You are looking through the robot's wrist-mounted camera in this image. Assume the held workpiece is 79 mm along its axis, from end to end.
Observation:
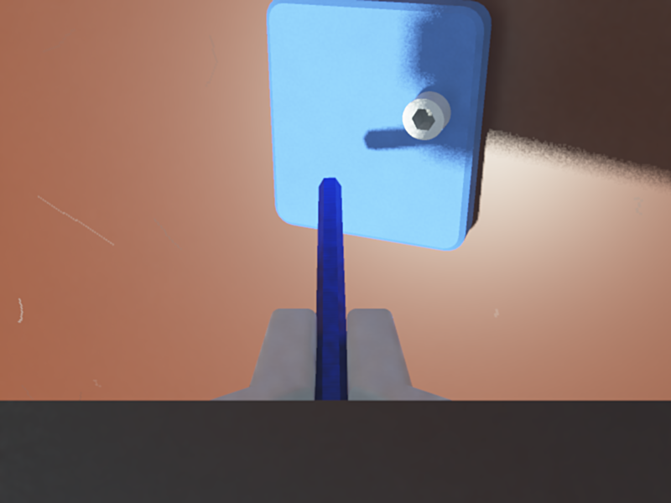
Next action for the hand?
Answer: Swing the held workpiece's rear end 22 deg left and 8 deg up in the image, pivoting on its tip. Move the held workpiece 19.9 mm right and 15.5 mm up in the image. Then slide it straight in.
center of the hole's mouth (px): (423, 119)
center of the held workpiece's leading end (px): (329, 185)
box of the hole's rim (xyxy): [411, 108, 434, 130]
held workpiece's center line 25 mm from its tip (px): (330, 239)
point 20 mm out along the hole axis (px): (400, 143)
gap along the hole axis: 15.3 mm
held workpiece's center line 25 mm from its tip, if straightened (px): (289, 224)
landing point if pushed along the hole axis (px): (350, 166)
